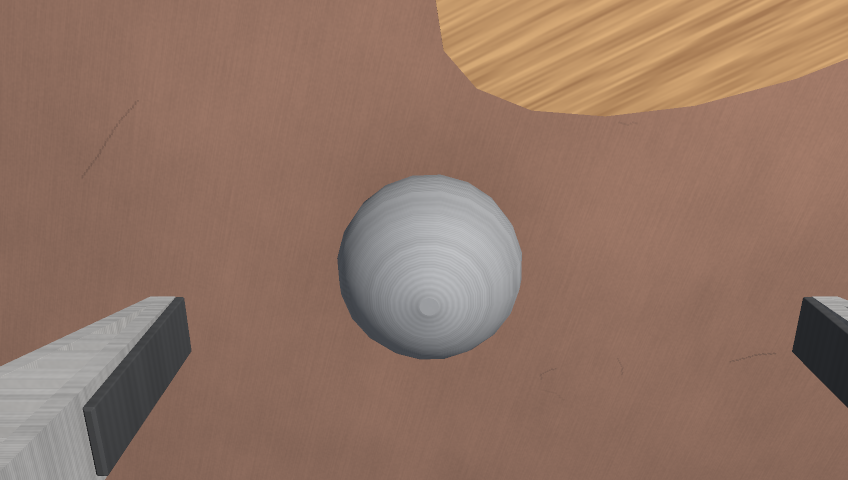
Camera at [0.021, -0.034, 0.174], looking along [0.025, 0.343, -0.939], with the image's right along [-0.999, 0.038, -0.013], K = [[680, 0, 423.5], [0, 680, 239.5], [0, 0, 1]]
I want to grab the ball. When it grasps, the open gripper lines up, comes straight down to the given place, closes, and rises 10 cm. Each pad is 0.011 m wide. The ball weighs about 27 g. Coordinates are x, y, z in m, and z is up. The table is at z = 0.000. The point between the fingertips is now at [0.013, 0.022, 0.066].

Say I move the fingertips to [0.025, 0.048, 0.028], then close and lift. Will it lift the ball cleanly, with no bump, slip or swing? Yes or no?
No

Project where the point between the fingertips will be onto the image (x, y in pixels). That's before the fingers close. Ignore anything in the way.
[428, 351]

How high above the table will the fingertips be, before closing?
0.028 m

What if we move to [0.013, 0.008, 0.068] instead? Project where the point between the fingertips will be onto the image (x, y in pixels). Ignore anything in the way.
[491, 256]

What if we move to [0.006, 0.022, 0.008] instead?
[501, 219]
